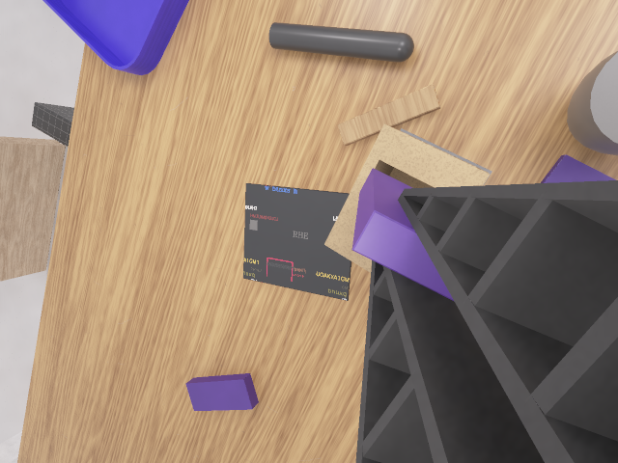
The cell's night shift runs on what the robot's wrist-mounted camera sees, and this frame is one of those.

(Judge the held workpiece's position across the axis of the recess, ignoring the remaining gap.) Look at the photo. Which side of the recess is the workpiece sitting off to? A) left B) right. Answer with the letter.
A
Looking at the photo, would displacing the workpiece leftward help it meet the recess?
No
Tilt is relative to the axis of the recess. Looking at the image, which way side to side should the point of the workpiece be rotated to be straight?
Right
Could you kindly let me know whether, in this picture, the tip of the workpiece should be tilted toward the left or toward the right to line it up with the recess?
The tip should be tilted toward the right.
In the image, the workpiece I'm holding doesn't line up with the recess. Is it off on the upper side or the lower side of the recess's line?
upper
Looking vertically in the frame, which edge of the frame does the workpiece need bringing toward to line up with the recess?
The bottom edge
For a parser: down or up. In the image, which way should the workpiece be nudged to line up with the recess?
down
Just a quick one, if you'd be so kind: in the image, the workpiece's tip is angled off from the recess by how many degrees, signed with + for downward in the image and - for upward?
-8°
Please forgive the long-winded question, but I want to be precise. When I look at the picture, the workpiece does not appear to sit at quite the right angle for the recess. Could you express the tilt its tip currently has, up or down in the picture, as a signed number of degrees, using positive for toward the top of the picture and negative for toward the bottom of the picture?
+8°
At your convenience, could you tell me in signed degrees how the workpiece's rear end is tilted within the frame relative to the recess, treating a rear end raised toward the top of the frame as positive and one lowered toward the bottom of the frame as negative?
-8°
